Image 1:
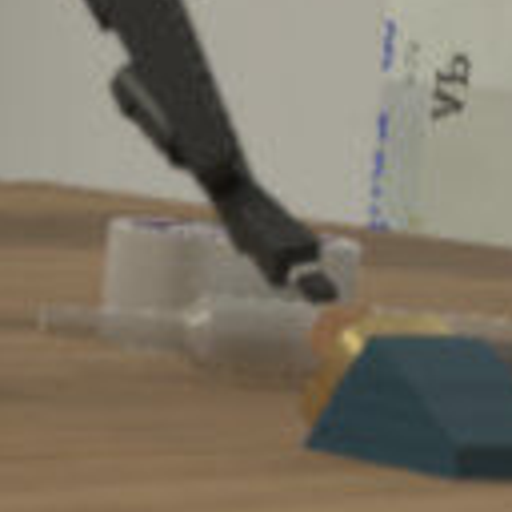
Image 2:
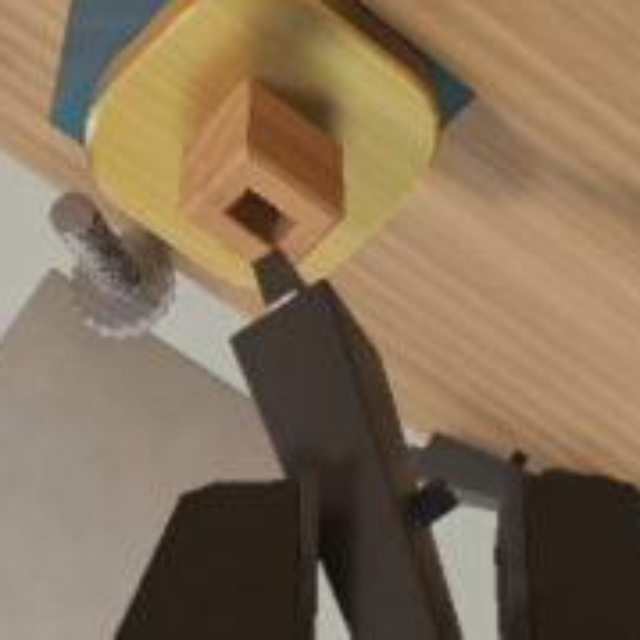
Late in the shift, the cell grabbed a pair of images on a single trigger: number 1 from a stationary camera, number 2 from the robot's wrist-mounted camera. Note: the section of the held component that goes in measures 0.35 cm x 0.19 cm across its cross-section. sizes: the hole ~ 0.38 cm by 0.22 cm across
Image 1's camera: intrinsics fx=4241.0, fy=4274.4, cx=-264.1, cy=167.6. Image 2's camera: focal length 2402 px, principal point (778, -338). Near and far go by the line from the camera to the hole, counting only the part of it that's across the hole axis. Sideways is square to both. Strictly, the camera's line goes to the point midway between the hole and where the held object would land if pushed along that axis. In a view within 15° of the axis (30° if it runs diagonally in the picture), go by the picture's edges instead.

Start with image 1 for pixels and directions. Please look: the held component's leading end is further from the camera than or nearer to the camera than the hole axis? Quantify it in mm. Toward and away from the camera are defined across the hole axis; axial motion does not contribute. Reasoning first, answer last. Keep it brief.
Image 1: tip at (326, 298), hole at (336, 320)
Image 2: tip at (279, 274), hole at (261, 219)
Let g be the gap along the axis, d the offset away from image 1's camera, and s the offset to the right in image 1
s ≈ 0.8 mm
In image 1 it looks 3.1 mm out along the axis: 0.83 g - 0.55 d = 3.1
In image 2 it looks 1.0 mm across the axis (right is positive): 0.99 d - 0.12 s = 1.0
Solving: g = 4.5 mm, d = 1.1 mm
Final answer: 1.1 mm further
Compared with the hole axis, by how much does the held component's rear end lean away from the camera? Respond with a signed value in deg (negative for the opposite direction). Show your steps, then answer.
Tip at (326, 298)
50 mm back along its center line: (151, 101)
If it were straight, that would be at (133, 58)
The difference has a component of 40.2 px further from the camera
At about 4.5 px/mm, that's 40.2 / 4.5 = 8.9 mm
Its rear end leans asin(8.9 / 50) = 10° that way, so its tip points nearer to the camera
Final answer: 10
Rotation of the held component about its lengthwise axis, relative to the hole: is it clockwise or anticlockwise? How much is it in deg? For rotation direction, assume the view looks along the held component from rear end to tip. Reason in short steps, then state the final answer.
Across its tip, its midline runs from (314, 300) to (338, 295)
Matched to the hole, that would run from (315, 296) to (337, 299)
So it's rolled about 19° clockwise
Final answer: 19° clockwise
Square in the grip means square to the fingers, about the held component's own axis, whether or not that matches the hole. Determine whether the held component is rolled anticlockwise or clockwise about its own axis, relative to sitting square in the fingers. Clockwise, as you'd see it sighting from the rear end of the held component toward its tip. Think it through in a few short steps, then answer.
Across its tip, its midline runs from (314, 300) to (338, 295)
Square in the fingers, that would run from (315, 306) to (337, 290)
So it's rolled about 32° anticlockwise
Final answer: Anticlockwise
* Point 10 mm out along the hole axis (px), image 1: (295, 270)
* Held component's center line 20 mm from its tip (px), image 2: (352, 481)
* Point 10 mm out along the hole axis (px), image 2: (260, 315)
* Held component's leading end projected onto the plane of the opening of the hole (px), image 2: (279, 233)
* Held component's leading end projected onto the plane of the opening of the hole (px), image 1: (344, 320)
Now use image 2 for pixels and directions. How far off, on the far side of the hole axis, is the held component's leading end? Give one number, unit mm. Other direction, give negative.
1.0
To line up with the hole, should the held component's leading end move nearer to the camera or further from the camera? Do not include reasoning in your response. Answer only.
Nearer
